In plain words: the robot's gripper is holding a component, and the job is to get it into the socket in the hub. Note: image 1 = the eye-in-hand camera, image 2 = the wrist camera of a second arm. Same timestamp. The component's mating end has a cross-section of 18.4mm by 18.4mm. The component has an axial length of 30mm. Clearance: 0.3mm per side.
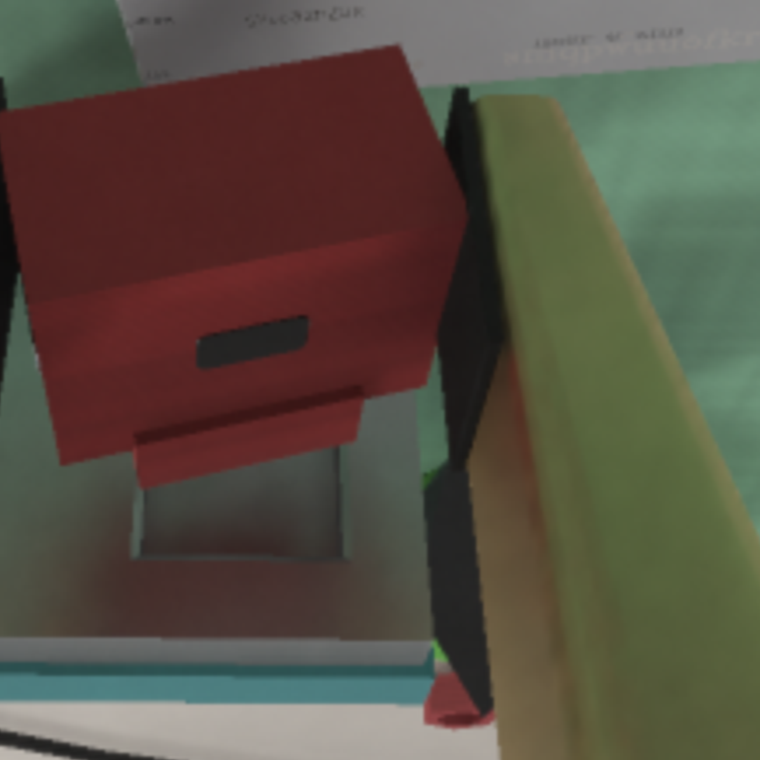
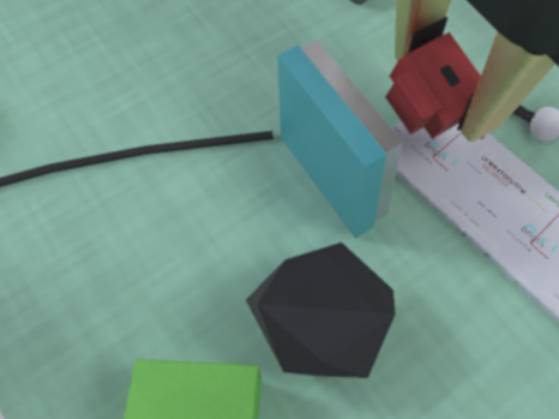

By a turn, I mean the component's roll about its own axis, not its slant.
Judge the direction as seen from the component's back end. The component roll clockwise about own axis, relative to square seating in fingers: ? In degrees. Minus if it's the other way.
-14
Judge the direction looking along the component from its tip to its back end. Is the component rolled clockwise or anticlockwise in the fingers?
clockwise
